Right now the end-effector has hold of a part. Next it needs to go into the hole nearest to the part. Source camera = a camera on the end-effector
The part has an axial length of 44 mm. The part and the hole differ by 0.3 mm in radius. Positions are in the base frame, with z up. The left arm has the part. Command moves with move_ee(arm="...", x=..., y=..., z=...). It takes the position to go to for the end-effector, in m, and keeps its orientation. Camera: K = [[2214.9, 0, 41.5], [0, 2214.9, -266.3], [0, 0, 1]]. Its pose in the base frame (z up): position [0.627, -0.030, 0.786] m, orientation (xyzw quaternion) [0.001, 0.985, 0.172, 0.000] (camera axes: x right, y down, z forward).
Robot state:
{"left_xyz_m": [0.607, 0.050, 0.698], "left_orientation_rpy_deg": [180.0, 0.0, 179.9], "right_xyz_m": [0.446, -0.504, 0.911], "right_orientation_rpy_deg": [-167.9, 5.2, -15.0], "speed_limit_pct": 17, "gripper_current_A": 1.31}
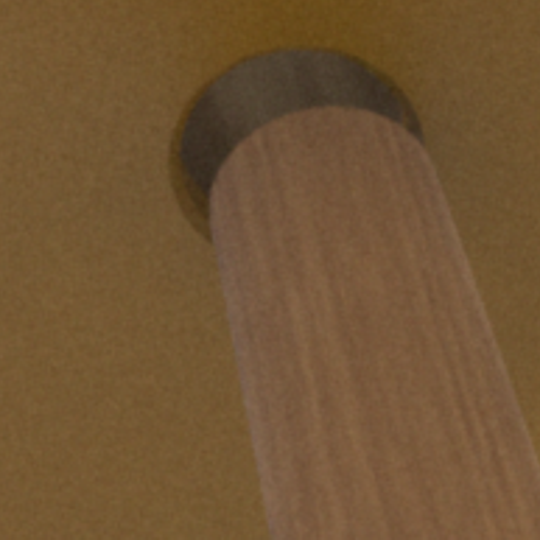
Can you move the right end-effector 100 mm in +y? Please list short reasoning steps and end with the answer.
Now at [0.446, -0.504, 0.911]
Move by [0.000, 0.100, 0.000]
x: 0.446 + 0.000 = 0.446
y: -0.504 + 0.100 = -0.404
z: 0.911 + 0.000 = 0.911
=> move_ee(arm="right", x=0.446, y=-0.404, z=0.911)
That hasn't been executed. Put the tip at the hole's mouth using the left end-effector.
move_ee(arm="left", x=0.608, y=0.049, z=0.695)
